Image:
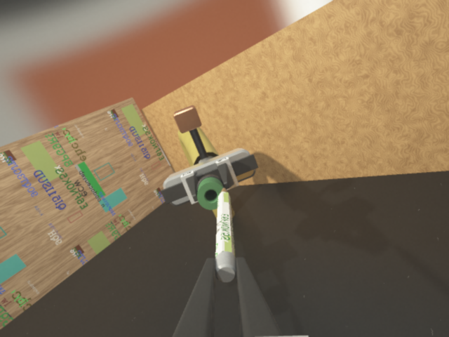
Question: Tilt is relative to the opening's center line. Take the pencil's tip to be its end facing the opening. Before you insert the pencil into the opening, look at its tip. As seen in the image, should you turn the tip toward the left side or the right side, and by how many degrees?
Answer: The left side, 3 degrees
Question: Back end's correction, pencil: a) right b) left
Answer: a
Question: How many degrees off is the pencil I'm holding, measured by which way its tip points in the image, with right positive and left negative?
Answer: 3°
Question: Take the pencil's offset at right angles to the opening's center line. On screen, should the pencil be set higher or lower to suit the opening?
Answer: lower
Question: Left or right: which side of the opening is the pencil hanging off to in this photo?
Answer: right
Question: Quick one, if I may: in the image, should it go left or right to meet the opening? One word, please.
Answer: left
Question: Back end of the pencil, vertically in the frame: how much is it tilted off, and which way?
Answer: 8°, down
